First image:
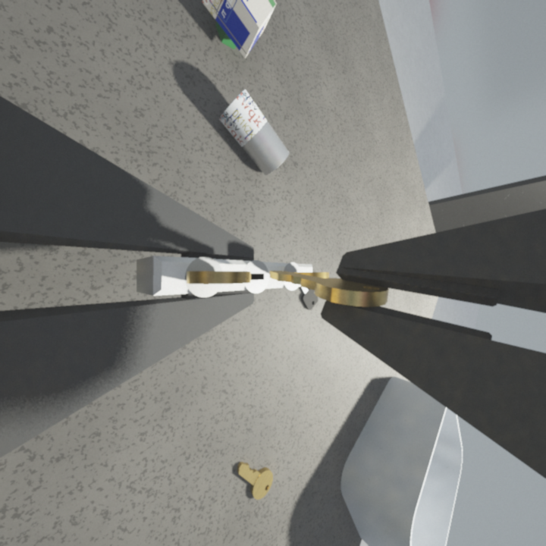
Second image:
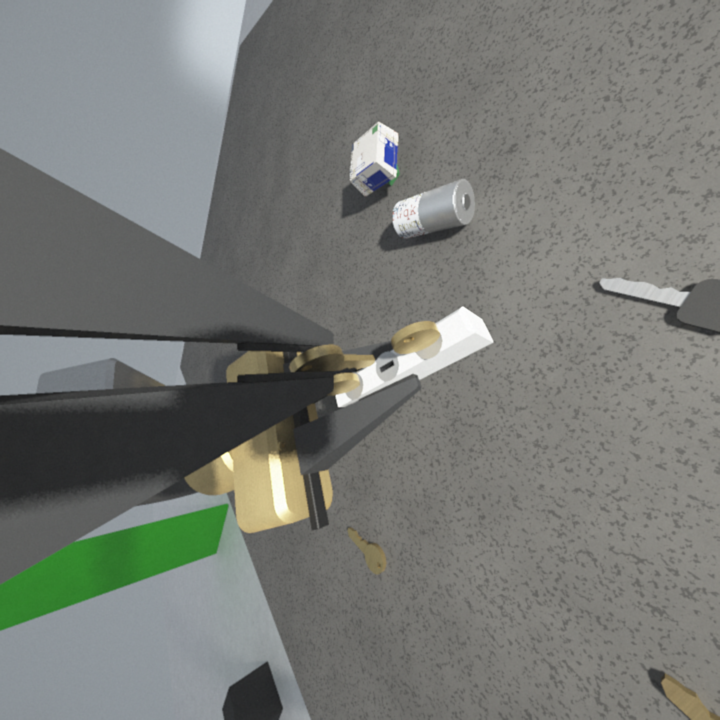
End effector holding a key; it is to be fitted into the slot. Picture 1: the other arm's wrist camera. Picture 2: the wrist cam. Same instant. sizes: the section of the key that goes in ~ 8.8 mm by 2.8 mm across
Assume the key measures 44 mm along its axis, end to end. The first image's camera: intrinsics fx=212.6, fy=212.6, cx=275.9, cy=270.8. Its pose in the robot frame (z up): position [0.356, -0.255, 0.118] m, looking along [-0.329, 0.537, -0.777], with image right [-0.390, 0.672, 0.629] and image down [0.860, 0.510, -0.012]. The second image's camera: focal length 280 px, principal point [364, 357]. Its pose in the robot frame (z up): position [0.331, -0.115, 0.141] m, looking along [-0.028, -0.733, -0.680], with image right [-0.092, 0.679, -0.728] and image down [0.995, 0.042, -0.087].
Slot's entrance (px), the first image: [256, 276]
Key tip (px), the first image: [272, 274]
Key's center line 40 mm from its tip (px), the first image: [371, 294]
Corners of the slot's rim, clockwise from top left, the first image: [248, 273], [264, 273], [264, 279], [248, 280]
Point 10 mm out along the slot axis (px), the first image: [272, 276]
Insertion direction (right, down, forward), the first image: [-0.70, 0.02, 0.71]
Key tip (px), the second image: [371, 362]
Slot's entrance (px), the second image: [386, 366]
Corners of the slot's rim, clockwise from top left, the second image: [379, 367], [393, 359], [394, 365], [381, 373]
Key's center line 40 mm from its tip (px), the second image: [304, 363]
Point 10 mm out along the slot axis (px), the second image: [374, 364]
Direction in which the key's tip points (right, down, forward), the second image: [0.61, 0.00, 0.79]
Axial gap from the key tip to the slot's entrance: 10.7 mm
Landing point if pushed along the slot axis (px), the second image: [385, 365]
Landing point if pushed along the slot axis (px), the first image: [255, 274]

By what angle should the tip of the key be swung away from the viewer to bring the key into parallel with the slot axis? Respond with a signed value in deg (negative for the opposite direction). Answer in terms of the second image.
-5.1

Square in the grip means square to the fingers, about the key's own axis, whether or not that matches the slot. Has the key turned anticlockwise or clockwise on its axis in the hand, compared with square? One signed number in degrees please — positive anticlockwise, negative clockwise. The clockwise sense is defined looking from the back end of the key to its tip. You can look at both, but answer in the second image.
29.8

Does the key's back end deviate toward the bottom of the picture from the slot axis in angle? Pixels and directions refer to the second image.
Yes

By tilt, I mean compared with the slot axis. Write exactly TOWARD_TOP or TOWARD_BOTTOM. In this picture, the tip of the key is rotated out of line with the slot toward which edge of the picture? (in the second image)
TOWARD_TOP

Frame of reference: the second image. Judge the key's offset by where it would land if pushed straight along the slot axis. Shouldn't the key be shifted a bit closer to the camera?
Yes

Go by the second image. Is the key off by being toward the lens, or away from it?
Away from the lens, 1.3 mm.

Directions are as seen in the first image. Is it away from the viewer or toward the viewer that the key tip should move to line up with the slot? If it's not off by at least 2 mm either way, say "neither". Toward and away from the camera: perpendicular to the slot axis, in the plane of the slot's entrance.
neither
